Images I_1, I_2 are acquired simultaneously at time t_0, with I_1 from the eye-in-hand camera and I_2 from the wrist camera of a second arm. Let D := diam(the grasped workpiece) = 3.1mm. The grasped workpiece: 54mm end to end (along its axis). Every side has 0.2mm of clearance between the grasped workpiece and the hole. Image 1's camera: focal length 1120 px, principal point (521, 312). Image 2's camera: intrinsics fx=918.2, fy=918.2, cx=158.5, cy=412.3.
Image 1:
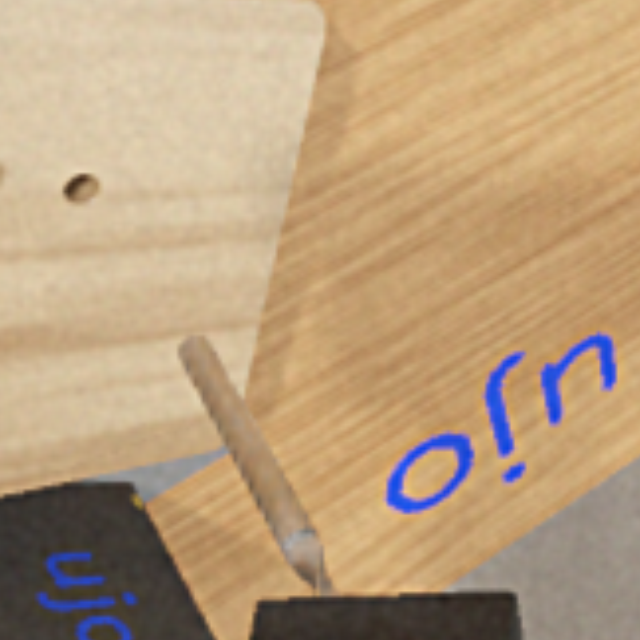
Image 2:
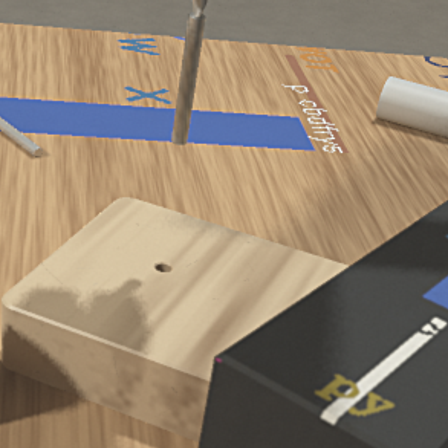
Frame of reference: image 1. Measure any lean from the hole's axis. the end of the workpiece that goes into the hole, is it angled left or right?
right
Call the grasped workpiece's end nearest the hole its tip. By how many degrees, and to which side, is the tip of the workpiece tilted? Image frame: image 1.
3° to the right
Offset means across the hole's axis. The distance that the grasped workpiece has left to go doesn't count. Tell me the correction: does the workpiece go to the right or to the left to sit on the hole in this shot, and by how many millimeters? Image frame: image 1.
To the left, 0.8 millimeters
